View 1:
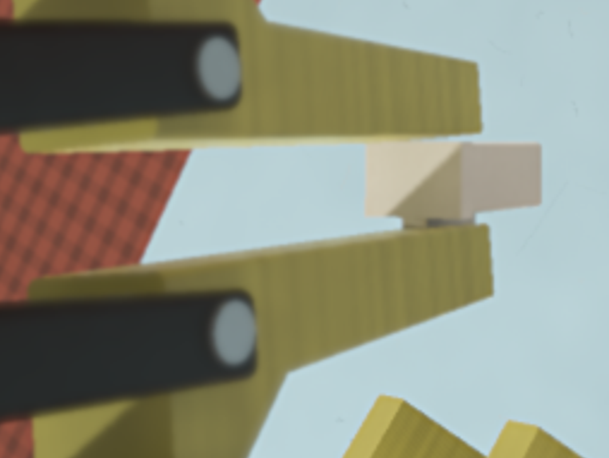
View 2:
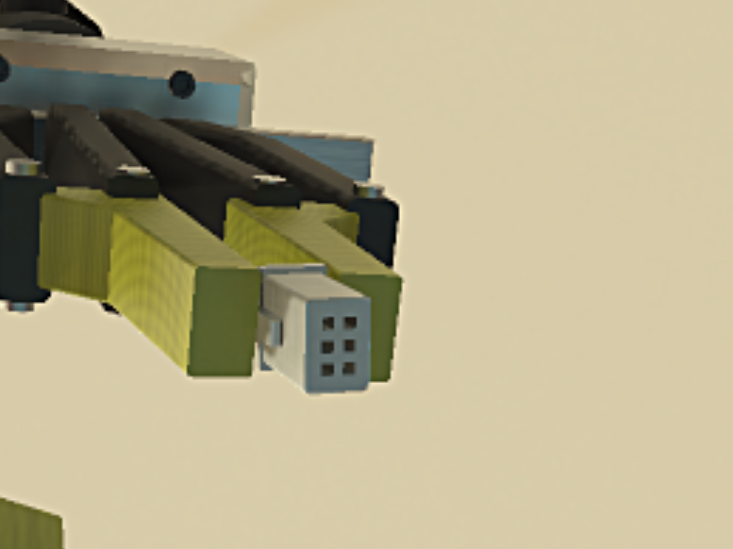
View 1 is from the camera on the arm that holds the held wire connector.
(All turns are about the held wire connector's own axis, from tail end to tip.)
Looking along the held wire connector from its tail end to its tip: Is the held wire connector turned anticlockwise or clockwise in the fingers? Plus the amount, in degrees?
5 degrees clockwise
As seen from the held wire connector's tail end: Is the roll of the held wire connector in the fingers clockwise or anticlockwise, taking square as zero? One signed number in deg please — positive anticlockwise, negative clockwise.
-5
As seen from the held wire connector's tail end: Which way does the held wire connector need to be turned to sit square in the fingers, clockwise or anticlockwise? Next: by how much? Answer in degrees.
5 degrees anticlockwise
